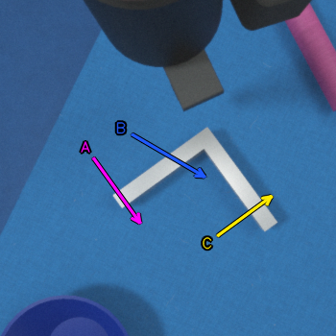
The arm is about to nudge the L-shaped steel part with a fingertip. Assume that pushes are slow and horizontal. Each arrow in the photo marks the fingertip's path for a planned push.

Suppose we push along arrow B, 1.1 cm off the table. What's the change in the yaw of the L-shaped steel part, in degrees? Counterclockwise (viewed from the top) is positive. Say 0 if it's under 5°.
0

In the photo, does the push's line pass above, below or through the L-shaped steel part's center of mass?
Through it

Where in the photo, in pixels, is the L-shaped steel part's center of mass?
[200, 176]

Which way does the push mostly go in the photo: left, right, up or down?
right

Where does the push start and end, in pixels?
From [132, 134] to [204, 176]
